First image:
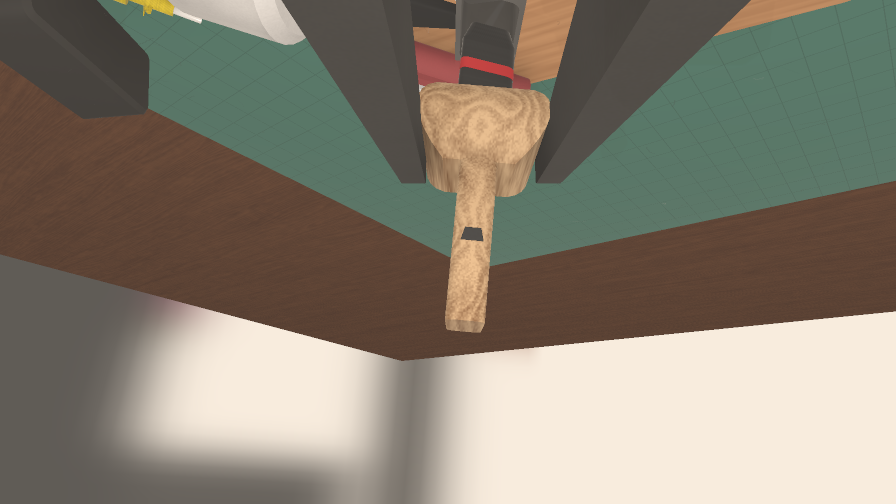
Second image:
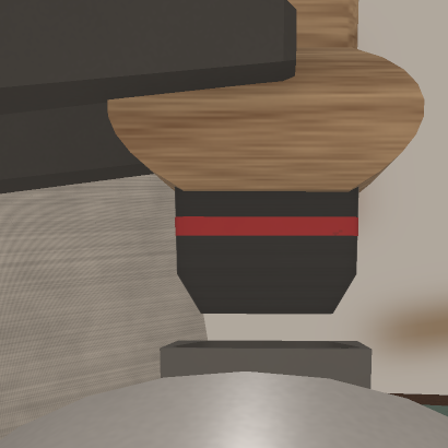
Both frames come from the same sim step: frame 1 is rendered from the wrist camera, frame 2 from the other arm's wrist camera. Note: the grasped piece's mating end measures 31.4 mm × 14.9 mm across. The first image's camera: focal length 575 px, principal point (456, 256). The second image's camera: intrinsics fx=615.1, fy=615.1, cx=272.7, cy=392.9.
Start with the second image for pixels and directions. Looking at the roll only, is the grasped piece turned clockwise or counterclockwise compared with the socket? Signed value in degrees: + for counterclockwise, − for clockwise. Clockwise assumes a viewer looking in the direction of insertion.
1
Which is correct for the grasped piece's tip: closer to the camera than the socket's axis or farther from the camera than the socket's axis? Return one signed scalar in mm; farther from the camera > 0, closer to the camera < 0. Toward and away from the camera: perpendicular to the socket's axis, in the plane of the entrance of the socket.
0.6
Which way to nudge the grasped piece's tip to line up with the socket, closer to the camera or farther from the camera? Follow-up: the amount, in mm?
Closer, 0.6 mm
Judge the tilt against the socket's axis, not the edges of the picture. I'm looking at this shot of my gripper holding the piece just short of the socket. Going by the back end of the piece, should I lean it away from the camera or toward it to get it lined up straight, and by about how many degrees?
Away from the camera, 2°
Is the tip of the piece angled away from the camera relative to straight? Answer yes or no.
yes
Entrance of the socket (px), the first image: (487, 29)
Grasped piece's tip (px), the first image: (488, 47)
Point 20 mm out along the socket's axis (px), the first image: (484, 89)
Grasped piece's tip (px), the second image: (267, 312)
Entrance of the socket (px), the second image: (266, 344)
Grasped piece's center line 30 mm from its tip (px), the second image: (267, 141)
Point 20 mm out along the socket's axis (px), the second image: (267, 234)
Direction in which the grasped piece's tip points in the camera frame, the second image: [0.00, 0.98, 0.18]
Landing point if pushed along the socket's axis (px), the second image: (267, 344)
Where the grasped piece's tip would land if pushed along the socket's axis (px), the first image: (489, 29)
